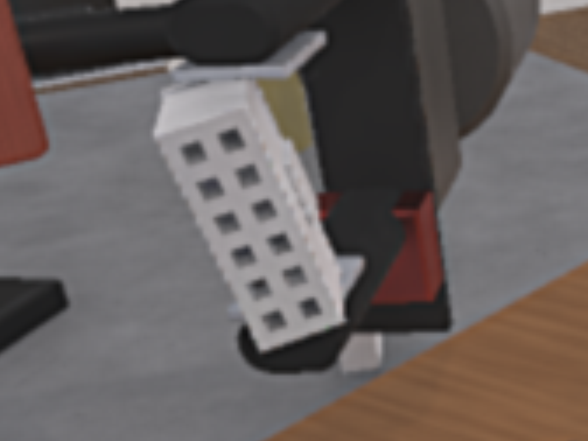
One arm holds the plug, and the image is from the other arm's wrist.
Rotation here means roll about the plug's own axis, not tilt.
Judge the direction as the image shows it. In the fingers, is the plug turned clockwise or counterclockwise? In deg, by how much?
Counterclockwise, 13 degrees
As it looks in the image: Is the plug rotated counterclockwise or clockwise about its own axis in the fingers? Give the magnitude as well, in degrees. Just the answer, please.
Counterclockwise, 13 degrees
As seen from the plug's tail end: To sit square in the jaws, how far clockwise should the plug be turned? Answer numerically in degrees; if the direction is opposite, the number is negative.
-13
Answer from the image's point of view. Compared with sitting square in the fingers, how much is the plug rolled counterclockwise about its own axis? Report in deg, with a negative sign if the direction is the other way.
13
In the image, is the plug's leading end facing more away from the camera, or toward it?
Toward
